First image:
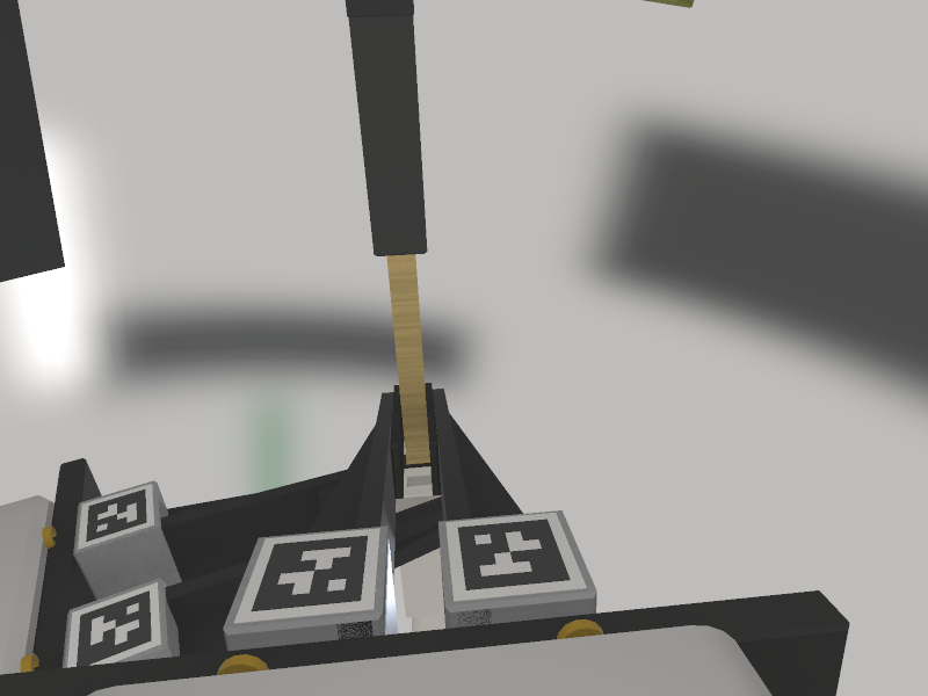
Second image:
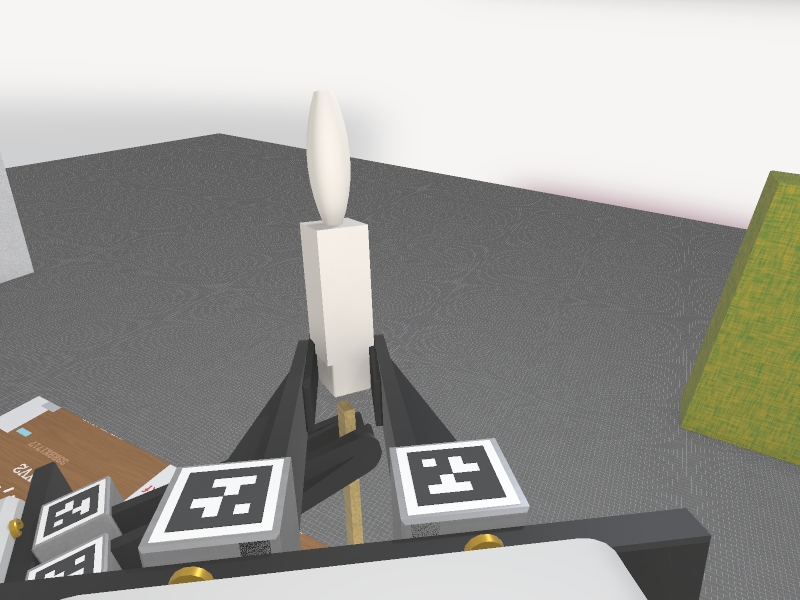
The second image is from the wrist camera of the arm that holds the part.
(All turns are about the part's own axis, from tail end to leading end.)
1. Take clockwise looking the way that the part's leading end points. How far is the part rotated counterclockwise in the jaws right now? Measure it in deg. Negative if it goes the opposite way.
21

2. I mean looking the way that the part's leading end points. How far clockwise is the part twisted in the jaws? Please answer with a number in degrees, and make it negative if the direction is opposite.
-21

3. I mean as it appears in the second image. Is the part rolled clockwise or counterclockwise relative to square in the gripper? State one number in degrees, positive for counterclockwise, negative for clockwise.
21

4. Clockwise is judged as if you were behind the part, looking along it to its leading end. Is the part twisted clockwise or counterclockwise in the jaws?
counterclockwise
